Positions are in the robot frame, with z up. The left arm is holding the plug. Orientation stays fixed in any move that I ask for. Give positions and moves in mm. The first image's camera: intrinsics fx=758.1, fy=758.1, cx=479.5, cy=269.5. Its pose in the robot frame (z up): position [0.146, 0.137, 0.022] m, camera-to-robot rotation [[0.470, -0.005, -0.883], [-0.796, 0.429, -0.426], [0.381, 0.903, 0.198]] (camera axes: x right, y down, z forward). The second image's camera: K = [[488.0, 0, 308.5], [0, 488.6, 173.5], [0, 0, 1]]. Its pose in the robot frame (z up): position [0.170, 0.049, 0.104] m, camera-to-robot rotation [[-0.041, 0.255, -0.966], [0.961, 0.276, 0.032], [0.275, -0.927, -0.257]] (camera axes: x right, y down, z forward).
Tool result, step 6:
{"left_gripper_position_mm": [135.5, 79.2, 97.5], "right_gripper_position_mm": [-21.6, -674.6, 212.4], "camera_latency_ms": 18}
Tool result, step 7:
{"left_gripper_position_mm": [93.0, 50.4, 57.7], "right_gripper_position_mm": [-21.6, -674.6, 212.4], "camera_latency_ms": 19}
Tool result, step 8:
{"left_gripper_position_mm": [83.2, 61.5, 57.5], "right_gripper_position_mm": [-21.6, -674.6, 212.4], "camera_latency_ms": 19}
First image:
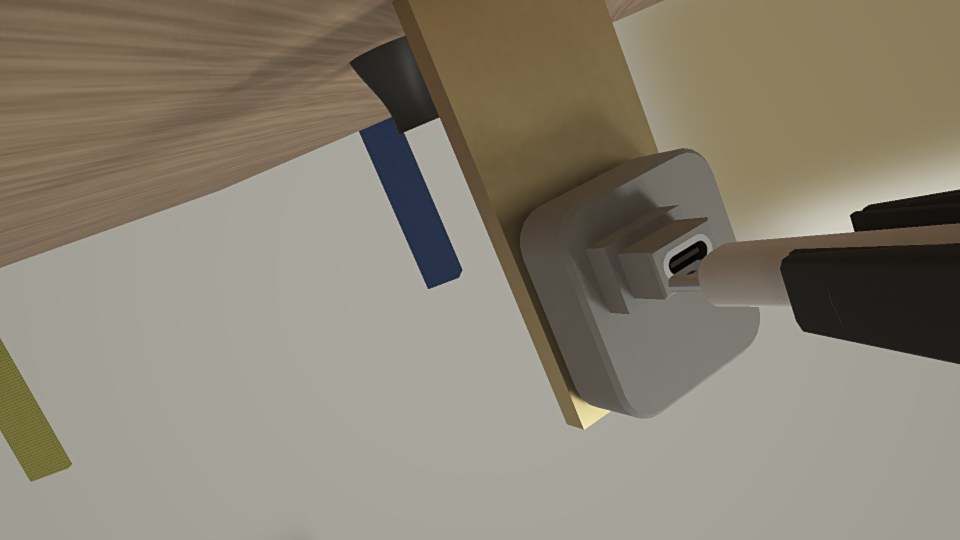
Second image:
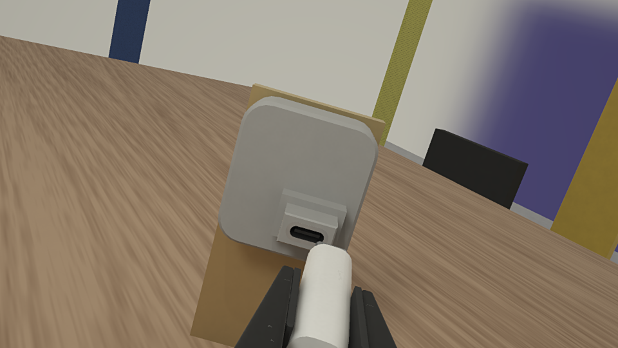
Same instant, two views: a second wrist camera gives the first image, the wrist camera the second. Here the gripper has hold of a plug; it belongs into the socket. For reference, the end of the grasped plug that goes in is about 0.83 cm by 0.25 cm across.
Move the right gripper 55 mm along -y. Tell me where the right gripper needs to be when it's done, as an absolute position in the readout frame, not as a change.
[-21.6, -729.6, 212.4]
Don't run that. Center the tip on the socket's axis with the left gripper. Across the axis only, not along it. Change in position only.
[0.0, -6.4, -0.2]
